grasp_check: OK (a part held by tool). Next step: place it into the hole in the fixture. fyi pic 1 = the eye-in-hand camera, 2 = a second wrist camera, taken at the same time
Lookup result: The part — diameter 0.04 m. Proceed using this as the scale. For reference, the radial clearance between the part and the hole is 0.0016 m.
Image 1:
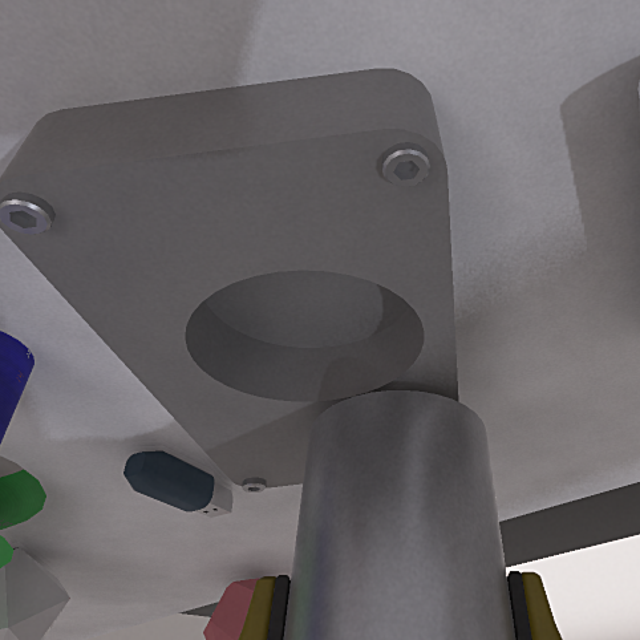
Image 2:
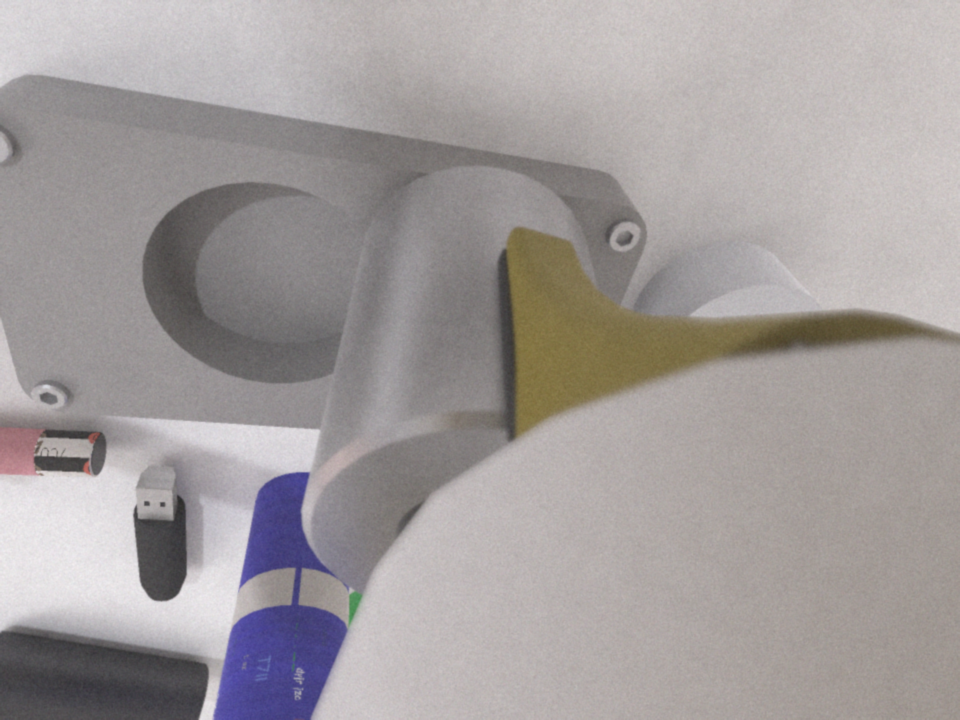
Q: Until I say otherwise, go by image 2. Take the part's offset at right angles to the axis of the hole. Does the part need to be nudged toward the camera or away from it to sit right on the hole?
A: Away from it
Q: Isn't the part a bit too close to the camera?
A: Yes
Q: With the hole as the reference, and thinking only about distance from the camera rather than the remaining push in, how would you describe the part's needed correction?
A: Further from the camera
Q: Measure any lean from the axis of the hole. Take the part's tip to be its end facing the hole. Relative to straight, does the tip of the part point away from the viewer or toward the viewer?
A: toward
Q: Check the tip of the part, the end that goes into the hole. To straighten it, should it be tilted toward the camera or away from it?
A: Away from it
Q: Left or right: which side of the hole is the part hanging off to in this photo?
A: right
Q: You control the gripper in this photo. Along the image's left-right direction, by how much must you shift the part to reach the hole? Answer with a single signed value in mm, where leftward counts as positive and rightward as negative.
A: +36.0 mm
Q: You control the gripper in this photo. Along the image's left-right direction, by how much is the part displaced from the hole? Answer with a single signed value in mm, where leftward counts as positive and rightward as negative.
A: -36.0 mm
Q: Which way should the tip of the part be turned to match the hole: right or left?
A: Left
